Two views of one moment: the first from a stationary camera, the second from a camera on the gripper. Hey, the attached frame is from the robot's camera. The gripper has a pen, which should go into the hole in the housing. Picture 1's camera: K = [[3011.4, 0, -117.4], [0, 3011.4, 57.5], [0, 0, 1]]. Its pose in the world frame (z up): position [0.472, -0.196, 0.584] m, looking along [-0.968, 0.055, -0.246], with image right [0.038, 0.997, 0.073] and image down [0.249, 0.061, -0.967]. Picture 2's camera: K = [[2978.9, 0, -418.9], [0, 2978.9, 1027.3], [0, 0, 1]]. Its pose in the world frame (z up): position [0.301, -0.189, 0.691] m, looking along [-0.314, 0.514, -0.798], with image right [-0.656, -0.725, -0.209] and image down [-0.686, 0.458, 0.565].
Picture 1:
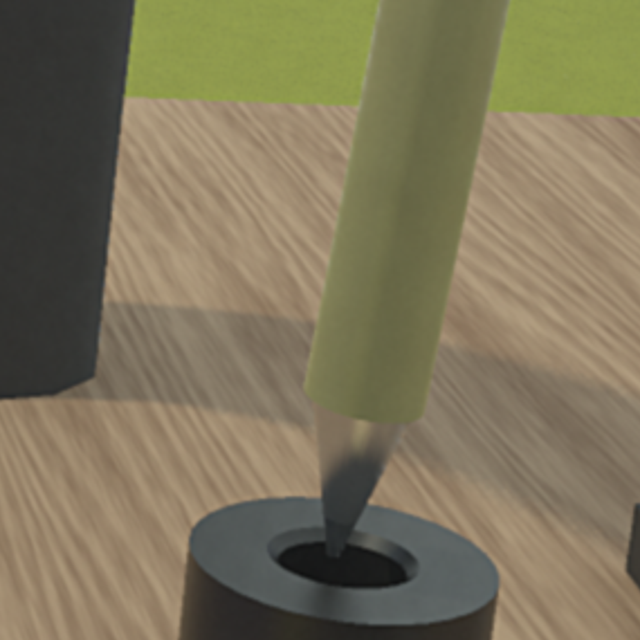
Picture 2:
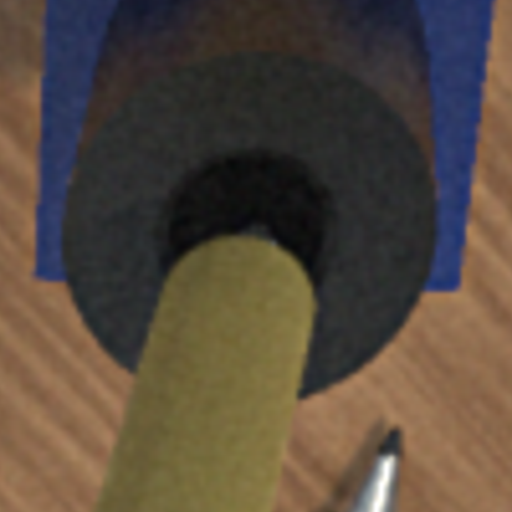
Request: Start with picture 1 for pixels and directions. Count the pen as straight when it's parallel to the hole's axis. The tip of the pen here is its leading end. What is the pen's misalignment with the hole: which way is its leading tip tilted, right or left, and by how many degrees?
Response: Left, 4.2 degrees
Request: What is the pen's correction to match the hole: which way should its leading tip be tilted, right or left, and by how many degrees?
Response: Right, 4.2 degrees
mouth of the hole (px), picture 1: (343, 557)
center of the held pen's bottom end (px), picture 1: (332, 554)
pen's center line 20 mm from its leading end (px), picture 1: (378, 328)
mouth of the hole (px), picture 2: (246, 236)
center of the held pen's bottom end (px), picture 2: (257, 230)
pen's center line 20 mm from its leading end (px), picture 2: (226, 348)
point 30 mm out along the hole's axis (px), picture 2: (231, 410)
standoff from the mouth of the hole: 0.2 mm
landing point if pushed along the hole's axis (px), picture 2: (257, 229)
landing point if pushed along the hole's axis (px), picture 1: (332, 556)
